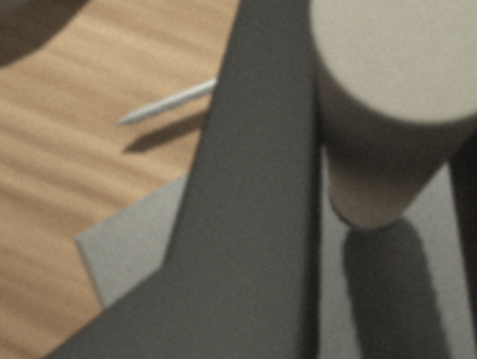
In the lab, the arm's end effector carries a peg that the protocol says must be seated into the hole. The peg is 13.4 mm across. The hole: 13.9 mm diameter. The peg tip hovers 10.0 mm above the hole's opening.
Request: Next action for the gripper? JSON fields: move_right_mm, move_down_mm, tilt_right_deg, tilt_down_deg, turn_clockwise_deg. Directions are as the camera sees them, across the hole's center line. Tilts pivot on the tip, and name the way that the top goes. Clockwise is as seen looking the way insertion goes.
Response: {"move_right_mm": 0.0, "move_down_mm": -0.2, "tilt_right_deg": 0, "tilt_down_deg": 0, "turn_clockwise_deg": 0}
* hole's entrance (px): (368, 188)
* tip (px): (371, 182)
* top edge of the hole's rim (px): (368, 146)
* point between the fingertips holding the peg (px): (387, 79)
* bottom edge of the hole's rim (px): (369, 232)
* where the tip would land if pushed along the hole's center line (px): (368, 189)
